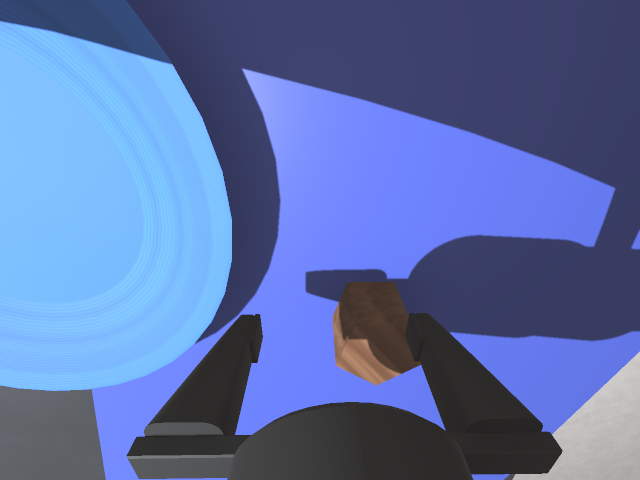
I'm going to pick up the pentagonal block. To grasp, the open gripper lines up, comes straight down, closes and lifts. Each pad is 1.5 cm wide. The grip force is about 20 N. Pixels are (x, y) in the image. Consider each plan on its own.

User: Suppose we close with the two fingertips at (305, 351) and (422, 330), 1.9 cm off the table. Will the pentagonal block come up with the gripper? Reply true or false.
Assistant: true

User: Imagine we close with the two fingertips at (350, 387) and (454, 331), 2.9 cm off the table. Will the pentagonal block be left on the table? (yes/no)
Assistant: no

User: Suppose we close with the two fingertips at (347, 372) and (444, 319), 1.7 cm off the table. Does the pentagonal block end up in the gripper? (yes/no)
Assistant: yes

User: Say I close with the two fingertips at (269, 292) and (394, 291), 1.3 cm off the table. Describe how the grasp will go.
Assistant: A finger hits the pentagonal block on the way in.

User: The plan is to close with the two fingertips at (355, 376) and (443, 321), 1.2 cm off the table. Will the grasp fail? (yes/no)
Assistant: yes

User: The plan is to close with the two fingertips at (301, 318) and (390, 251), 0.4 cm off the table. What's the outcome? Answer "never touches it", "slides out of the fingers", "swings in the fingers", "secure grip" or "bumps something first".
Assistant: slides out of the fingers
